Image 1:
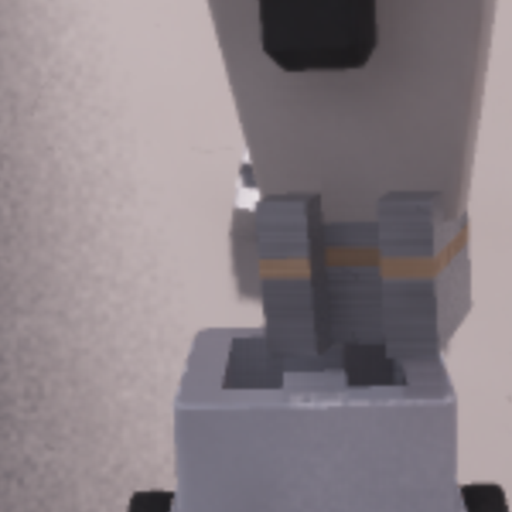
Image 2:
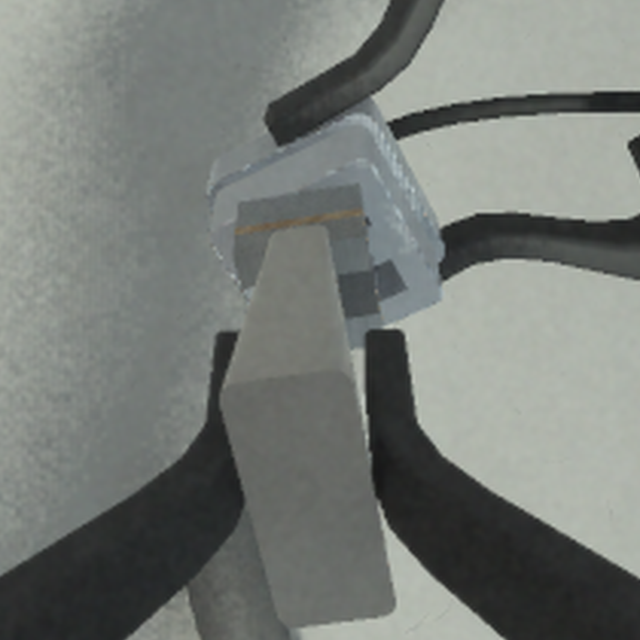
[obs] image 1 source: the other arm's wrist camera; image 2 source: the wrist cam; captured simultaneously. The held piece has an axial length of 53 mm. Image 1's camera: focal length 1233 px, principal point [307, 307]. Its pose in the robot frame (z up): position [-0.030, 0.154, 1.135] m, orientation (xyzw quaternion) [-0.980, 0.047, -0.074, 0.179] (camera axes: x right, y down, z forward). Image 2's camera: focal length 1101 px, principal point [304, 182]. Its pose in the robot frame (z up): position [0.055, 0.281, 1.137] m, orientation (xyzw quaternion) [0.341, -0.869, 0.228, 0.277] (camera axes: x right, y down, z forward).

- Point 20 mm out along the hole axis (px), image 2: [328, 341]
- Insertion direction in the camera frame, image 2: [0.01, -0.42, 0.91]
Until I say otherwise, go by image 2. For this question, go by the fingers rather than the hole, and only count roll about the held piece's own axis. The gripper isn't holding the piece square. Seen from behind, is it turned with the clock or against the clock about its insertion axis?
It's turned against the clock.
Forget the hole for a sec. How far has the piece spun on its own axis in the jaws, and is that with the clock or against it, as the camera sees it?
10 degrees against the clock
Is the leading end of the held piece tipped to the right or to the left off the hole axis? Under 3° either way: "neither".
neither
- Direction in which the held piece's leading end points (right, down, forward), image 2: [0.00, -0.46, 0.89]
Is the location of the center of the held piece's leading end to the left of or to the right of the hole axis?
Left
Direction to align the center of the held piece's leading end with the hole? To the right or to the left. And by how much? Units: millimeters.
Right, 2.5 mm
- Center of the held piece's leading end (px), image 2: [309, 241]
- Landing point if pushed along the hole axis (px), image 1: [374, 359]
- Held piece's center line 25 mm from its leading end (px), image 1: [359, 89]
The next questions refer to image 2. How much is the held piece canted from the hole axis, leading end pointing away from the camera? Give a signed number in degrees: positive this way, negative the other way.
-3
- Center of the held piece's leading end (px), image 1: [373, 334]
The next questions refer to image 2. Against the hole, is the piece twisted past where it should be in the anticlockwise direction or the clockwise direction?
clockwise
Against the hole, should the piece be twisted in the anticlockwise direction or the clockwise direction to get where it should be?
anticlockwise
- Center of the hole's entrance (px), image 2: [327, 267]
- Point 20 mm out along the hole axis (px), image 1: [309, 167]
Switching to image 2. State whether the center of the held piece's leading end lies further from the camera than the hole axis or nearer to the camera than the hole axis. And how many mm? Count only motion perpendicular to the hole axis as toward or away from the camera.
Nearer, 5.7 mm
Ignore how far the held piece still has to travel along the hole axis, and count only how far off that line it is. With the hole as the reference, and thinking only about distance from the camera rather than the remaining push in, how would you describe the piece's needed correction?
Further from the camera
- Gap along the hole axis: 2.7 mm
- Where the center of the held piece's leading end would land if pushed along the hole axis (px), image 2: [309, 233]
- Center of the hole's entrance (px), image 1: [314, 359]
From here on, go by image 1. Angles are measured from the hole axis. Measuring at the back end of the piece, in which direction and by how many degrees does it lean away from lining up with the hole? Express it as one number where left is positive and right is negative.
+3°
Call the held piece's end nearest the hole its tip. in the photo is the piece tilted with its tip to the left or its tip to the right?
right
